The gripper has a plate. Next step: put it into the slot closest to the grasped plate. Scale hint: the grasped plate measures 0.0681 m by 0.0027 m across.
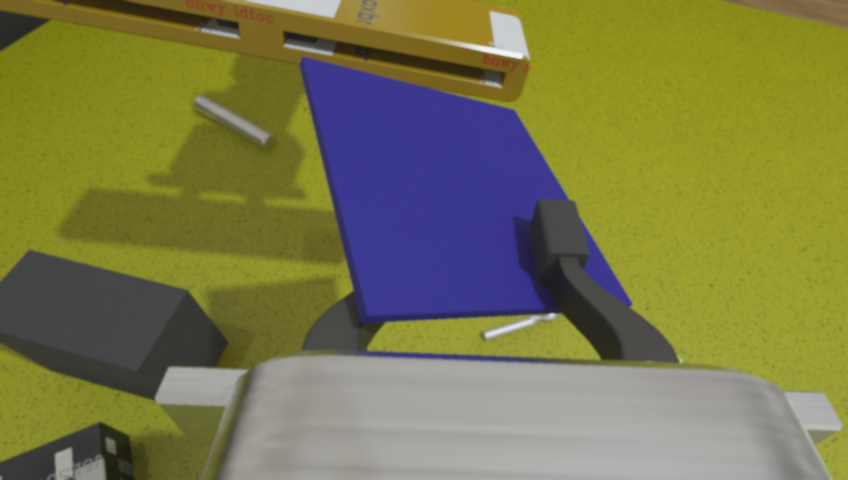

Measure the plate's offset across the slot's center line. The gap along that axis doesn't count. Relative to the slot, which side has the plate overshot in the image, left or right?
Right

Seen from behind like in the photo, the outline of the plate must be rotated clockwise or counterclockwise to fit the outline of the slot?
counterclockwise

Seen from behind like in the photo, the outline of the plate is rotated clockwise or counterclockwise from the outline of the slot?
clockwise

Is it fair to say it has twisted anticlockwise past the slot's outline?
No

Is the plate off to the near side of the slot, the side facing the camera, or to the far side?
near

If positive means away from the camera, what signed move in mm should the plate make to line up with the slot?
+3 mm

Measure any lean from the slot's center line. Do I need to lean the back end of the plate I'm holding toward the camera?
Yes.

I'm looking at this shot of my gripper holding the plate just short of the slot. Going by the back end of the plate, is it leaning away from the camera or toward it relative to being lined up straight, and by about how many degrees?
Away from the camera, 6.2°

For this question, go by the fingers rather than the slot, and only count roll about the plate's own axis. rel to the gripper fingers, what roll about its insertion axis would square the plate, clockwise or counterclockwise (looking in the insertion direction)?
counterclockwise

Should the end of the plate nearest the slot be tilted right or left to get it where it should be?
right

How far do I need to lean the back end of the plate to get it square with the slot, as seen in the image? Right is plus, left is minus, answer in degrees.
-19.6°

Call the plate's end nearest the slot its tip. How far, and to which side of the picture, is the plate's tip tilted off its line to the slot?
19.6° to the left
